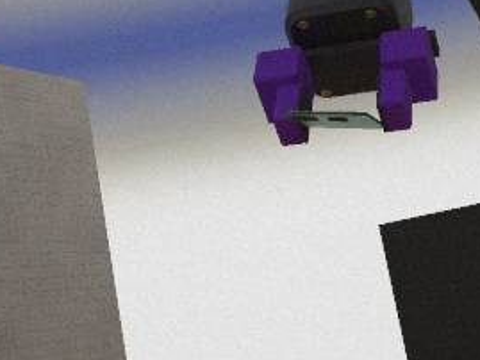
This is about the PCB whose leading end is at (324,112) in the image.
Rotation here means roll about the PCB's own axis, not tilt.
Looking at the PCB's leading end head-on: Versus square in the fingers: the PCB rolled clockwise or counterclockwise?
Clockwise
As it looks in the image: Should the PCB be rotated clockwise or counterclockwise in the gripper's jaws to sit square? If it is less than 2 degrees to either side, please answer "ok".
Counterclockwise
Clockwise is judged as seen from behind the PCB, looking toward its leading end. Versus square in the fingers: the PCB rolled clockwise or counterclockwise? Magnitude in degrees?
Counterclockwise, 9 degrees
